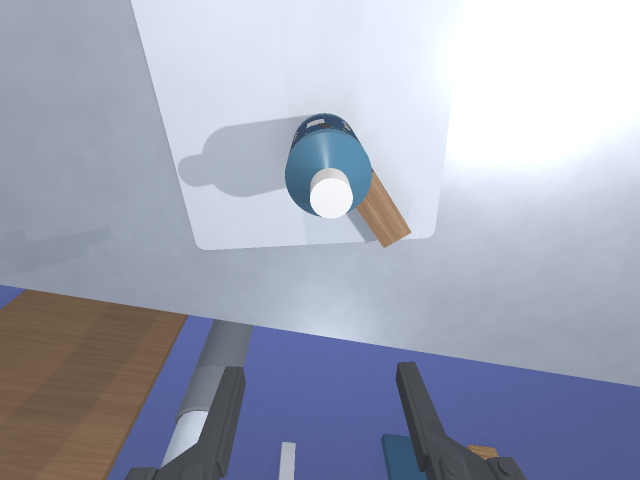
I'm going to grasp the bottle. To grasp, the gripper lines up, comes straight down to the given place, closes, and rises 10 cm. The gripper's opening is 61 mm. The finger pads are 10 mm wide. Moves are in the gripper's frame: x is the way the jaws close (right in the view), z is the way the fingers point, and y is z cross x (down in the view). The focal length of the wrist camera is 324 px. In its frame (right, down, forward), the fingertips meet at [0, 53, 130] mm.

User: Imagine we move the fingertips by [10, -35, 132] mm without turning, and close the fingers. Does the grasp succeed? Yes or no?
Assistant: Yes
